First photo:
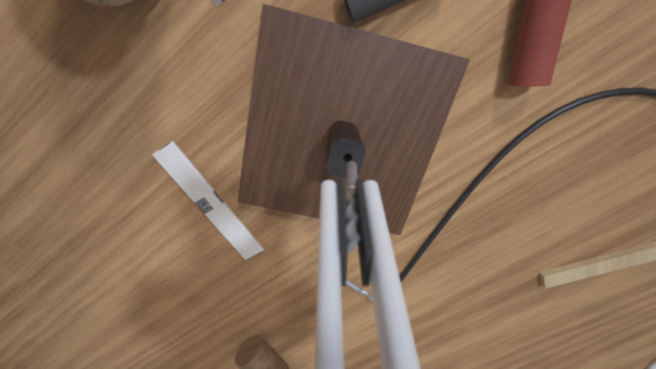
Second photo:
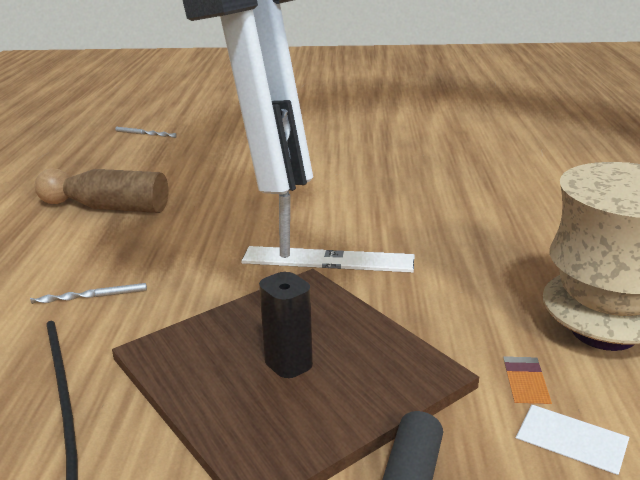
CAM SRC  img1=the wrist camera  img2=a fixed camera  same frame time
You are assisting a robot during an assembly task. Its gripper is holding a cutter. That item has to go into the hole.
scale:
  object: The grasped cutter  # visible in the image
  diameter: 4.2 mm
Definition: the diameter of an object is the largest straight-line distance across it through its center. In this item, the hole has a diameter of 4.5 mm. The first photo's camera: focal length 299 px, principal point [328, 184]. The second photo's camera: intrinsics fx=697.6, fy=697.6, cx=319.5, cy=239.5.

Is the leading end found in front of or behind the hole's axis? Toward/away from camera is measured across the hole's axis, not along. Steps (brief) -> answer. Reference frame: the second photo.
The second photo: leading end at [284, 255], hole at [284, 286]
The first photo: leading end at [351, 165], hole at [347, 157]
Let g be the gap along the axis, d the offset away from the second photo's camera, and s the offset to the right in the second photo
s ≈ 0.7 mm
In the second photo it looks 11.8 mm out along the axis: 0.85 g + 0.52 d = 11.8
In the first photo it looks 1.0 mm across the axis (right is positive): -0.85 d - 0.53 s = 1.0
Solving: g = 14.9 mm, d = -1.6 mm
So: In front
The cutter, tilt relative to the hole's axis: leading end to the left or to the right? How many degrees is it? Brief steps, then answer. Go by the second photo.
Leading end at [284, 255]
50 mm back along its center line: [284, 130]
If it were straight, that would be at [278, 132]
The difference has a component of 6.4 px to the right
At about 2.81 px/mm, that's 6.4 / 2.81 = 2.3 mm
Its rear end leans asin(2.3 / 50) = 3° that way, so its leading end points to the left
So: Left, 3 degrees
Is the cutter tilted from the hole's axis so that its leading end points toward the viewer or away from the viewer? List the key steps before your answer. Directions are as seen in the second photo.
Leading end at [284, 255]
50 mm back along its center line: [284, 130]
If it were straight, that would be at [278, 132]
The difference has a component of 2.5 px away from the viewer
At about 0.93 px/mm, that's 2.5 / 0.93 = 2.7 mm
Its rear end leans asin(2.7 / 50) = 3° that way, so its leading end points toward the viewer
So: Toward
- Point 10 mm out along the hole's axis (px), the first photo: [349, 165]
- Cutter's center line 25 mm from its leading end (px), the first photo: [351, 190]
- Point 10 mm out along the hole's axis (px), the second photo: [283, 264]
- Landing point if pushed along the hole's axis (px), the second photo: [286, 288]
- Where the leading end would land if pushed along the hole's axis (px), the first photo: [349, 154]
